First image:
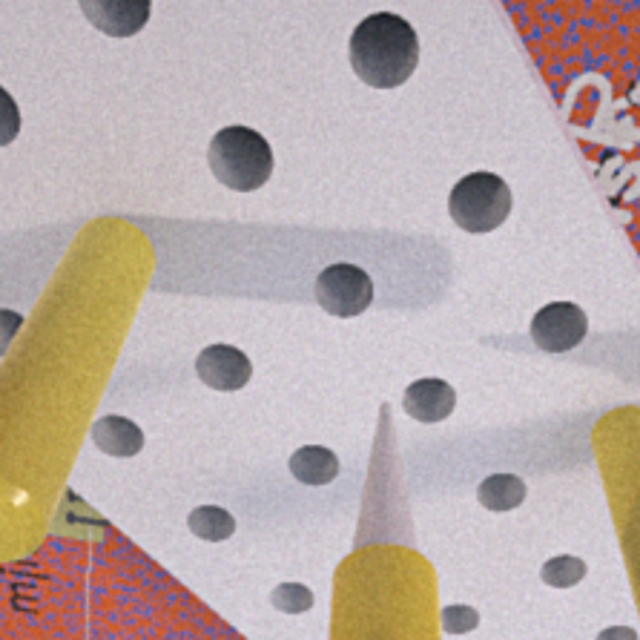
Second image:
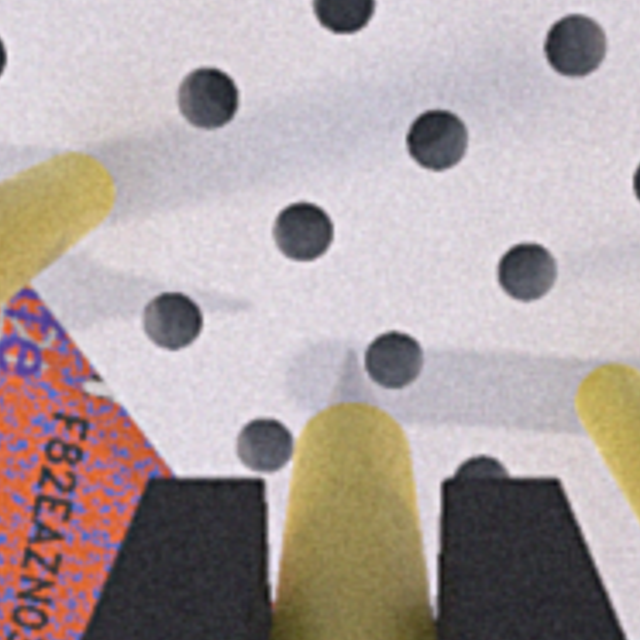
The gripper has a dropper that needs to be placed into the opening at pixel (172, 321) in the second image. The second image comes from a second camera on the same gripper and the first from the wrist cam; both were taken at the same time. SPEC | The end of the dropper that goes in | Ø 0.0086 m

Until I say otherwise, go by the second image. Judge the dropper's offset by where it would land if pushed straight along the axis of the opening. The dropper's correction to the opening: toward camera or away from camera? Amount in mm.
Away from camera, 8.6 mm.

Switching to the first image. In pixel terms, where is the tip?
[385, 407]

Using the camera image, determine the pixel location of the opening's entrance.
[558, 327]

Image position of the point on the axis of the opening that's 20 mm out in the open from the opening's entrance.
[578, 400]

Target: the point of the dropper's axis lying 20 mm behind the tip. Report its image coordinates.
[385, 499]

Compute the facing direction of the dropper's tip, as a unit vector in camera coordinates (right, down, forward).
[0.00, -0.66, 0.75]

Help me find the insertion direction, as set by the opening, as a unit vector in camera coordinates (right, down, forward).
[0.00, -0.66, 0.75]

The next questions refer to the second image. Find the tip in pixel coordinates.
[352, 355]

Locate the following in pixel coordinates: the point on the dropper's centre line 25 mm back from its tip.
[352, 424]

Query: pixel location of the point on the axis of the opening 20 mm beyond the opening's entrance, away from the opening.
[148, 362]

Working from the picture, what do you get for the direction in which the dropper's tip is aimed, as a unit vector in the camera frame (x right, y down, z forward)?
[0.00, -0.18, 0.98]

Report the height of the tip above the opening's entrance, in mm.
20.4

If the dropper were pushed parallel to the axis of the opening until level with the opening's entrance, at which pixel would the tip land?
[351, 314]

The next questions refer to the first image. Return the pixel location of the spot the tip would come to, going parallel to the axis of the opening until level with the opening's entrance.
[385, 332]
